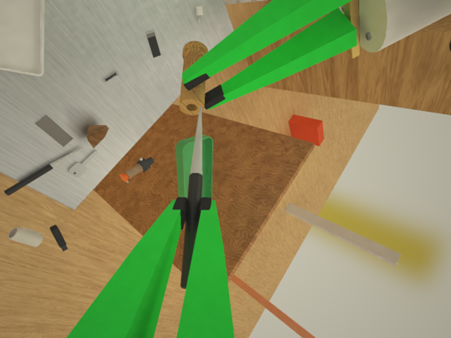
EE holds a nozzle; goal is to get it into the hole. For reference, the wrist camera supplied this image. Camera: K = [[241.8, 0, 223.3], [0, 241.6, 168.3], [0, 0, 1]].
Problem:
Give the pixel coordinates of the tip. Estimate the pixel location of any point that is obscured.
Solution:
[200, 107]
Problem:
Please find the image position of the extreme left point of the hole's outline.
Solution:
[186, 107]
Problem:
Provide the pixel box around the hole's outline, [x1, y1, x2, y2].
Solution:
[186, 104, 197, 111]
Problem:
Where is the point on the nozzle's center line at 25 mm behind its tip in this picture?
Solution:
[198, 137]
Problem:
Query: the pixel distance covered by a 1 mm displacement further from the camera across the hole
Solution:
0.8
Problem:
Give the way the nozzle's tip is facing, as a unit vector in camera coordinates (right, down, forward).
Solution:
[0.02, -0.93, 0.37]
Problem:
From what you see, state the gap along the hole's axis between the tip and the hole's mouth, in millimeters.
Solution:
5.3
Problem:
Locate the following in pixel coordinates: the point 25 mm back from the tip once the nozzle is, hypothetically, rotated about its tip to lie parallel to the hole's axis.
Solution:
[199, 137]
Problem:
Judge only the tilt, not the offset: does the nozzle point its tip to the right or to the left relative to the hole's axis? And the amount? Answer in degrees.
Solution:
1 deg right
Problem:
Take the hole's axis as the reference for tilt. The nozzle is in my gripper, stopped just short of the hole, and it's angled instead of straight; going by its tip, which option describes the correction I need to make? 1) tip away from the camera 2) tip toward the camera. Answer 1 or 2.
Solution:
1
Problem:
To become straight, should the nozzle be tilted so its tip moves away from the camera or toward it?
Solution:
It should be tilted so its tip moves away from the camera.
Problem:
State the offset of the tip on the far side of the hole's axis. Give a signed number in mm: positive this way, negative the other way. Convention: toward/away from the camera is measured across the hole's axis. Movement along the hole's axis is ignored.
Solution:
-7.9
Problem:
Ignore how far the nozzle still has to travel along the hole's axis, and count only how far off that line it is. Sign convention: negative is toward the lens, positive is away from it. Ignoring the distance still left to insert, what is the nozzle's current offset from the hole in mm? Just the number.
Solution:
-7.9
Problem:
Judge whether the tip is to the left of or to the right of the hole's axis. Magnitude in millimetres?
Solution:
6.5 mm right
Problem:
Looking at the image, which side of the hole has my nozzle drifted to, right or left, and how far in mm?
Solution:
Right, 6.5 mm
